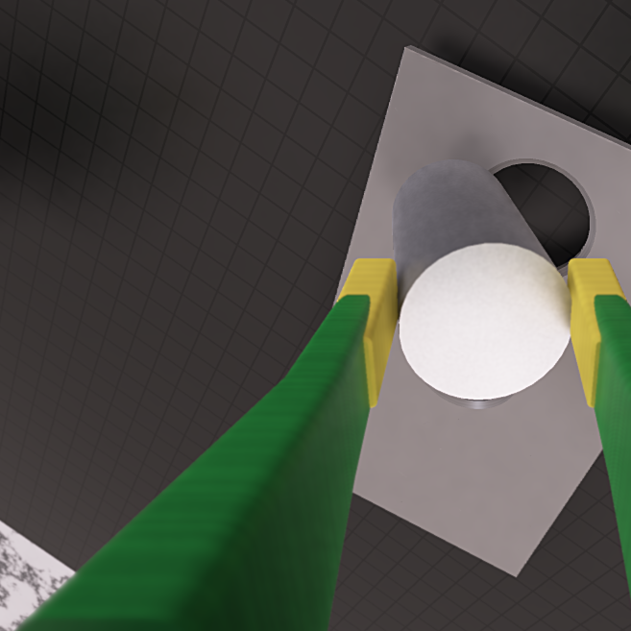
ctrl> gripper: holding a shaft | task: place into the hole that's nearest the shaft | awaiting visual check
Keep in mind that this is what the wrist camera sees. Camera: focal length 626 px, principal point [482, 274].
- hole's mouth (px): [529, 223]
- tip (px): [451, 218]
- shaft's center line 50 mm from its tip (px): [480, 303]
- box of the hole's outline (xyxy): [472, 165, 588, 276]
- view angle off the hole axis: 25 degrees
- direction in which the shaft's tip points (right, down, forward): [-0.15, -0.40, 0.90]
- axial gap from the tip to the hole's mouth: 14 mm
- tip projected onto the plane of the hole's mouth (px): [467, 200]
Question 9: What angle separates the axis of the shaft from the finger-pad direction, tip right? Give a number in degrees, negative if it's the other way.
-9
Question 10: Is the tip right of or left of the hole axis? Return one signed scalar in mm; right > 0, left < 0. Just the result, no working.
-18
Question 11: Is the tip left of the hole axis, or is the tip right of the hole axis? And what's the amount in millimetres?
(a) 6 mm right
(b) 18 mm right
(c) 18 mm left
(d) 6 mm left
c
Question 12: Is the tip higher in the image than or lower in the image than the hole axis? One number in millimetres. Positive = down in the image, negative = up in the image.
-5
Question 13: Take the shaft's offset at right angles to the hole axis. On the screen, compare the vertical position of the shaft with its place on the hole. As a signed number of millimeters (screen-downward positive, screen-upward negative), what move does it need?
+5 mm
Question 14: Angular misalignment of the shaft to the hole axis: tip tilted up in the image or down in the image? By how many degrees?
down, 3 degrees
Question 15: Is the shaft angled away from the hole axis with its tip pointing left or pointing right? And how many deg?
left, 25 degrees
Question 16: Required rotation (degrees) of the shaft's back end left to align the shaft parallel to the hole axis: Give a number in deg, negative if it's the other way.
+25
